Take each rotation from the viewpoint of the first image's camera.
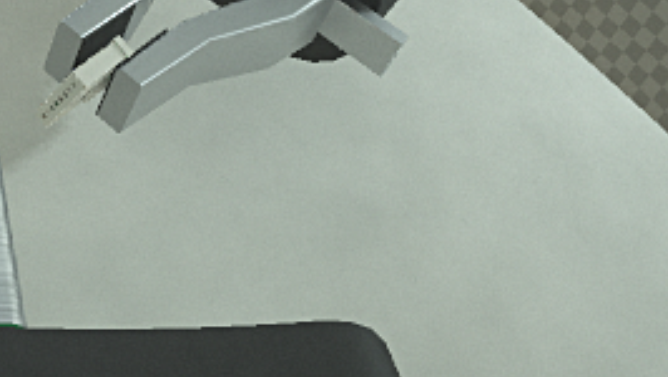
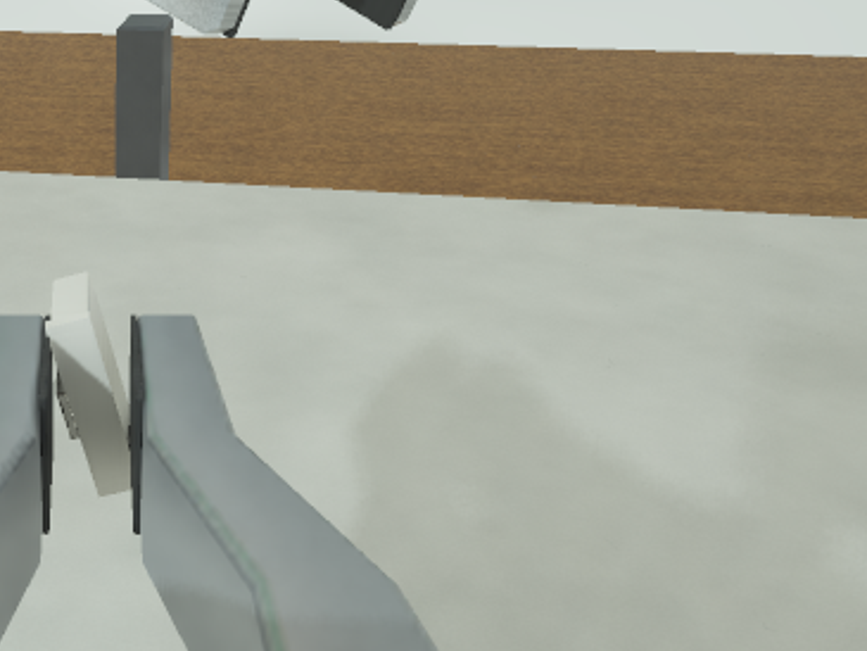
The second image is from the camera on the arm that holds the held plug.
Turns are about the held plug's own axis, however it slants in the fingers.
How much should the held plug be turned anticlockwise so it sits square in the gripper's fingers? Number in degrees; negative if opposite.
15
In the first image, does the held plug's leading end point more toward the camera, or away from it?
Toward
